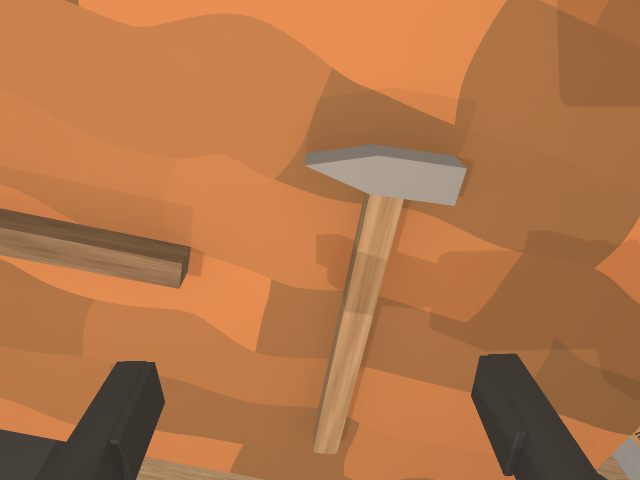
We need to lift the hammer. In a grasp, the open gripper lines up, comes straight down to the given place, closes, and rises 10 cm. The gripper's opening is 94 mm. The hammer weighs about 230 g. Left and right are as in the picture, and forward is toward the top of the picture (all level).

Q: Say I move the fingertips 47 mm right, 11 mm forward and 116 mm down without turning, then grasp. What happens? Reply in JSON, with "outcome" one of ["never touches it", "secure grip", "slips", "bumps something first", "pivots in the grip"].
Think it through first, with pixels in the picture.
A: Open fingertips: [316, 198] and [493, 195]
Their height above the table: 10 mm
Way in: clear.
The fingers overlap it by 10 mm from their tips.
Width at the pads: 49 mm
Once gripped, the pads press on it about 10° from head-on.
Weight: about 230 g
Center of mass: [387, 202], 9 mm horizontally from the middle of where it's gripped
The pads can hold that.
Answer: {"outcome": "secure grip"}
